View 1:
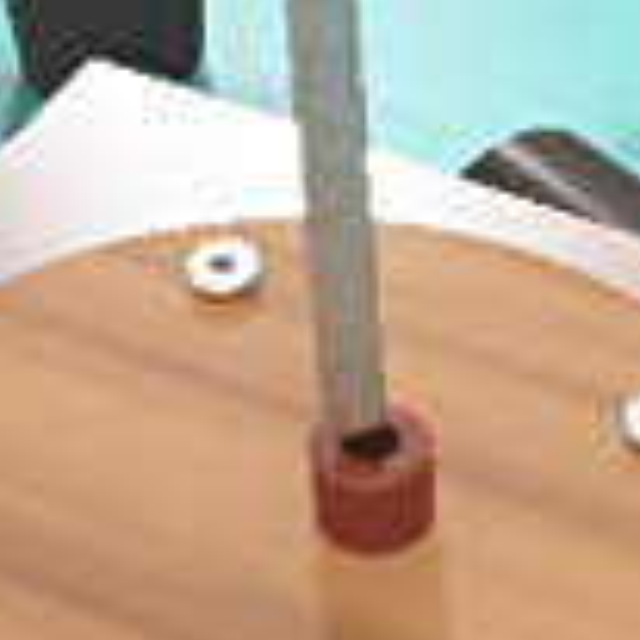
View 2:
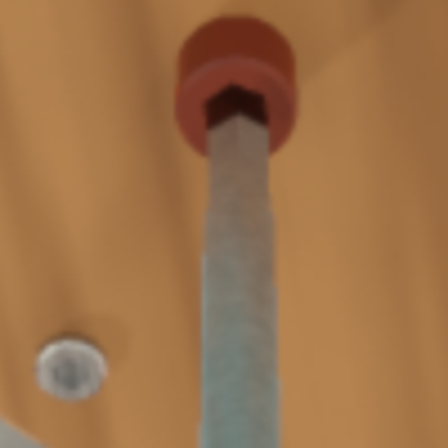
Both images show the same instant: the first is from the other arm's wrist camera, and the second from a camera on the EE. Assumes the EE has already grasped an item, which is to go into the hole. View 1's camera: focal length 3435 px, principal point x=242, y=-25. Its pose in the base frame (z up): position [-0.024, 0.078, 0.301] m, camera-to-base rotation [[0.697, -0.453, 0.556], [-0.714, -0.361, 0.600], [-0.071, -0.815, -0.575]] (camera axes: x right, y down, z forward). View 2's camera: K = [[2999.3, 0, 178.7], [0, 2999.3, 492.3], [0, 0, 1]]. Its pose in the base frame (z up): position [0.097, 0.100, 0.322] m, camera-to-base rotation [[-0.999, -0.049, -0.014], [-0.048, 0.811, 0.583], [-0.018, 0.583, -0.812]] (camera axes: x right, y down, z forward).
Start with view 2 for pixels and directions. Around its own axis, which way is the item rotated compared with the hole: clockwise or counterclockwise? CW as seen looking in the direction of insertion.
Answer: clockwise

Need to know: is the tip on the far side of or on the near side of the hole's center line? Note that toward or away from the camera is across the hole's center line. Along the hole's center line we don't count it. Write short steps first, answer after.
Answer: View 2: tip at x=238, y=143, hole at x=236, y=114
View 1: tip at x=353, y=413, hole at x=370, y=440
Let g be the gap along the axis, d the offset away from view 2's camera, and s the offset to the right in view 2
s ≈ 0.2 mm
In view 2 it looks 1.9 mm out along the axis: 0.48 g + 0.88 d = 1.9
In view 1 it looks 1.8 mm out along the axis: 0.73 g + 0.46 d - 0.51 s = 1.8
Solving: g = 1.9 mm, d = 1.1 mm
Answer: far side
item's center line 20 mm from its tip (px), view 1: x=334, y=171
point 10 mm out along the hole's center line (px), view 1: x=362, y=323
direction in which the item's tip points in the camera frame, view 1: [0.08, 0.81, 0.57]
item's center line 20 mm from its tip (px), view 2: x=239, y=308
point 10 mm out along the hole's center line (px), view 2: x=235, y=191
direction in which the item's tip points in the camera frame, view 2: [0.01, -0.59, 0.81]
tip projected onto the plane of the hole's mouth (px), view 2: x=238, y=129
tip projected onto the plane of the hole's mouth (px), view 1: x=355, y=435
